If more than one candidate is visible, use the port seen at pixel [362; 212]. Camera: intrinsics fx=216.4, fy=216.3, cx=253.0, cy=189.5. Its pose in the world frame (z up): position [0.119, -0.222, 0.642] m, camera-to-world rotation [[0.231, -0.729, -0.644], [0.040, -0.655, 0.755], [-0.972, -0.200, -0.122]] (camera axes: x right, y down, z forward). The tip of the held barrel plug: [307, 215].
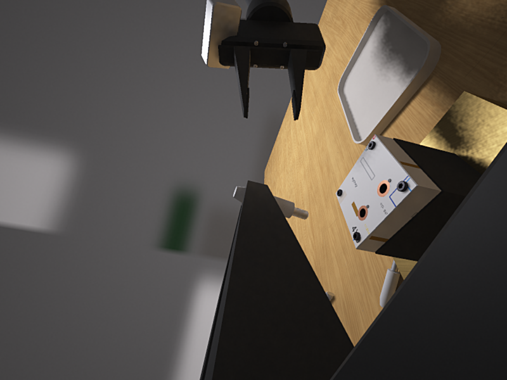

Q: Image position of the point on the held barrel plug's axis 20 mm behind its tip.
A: [277, 205]
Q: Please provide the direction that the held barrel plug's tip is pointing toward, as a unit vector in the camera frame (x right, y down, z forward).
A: [0.93, 0.32, 0.18]
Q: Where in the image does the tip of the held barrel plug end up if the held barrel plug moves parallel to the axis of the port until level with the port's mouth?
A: [356, 225]
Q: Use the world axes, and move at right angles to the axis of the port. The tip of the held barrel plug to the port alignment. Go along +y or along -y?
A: +y
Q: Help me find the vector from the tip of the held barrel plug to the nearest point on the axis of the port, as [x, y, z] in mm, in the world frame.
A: [8.6, 3.0, 0.0]
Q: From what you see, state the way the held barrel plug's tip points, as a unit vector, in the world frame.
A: [-0.13, -0.03, -0.99]
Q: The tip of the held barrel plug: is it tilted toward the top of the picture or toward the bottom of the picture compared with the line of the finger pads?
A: down
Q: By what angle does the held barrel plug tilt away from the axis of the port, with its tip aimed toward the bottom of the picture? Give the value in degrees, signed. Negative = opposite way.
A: 7
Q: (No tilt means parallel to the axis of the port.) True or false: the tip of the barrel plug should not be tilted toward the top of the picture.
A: False
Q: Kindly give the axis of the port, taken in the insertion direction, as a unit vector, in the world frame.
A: [0.00, 0.00, -1.00]
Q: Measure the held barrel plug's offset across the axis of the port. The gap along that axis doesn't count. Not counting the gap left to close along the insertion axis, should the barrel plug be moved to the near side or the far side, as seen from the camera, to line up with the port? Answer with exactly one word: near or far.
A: near
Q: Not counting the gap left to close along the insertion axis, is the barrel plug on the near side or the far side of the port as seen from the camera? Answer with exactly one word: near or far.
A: far
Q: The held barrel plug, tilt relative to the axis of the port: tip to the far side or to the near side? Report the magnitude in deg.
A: 4° to the far side
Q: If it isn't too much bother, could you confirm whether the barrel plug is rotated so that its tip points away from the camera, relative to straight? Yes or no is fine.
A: Yes
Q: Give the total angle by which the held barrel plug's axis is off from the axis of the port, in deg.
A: 8
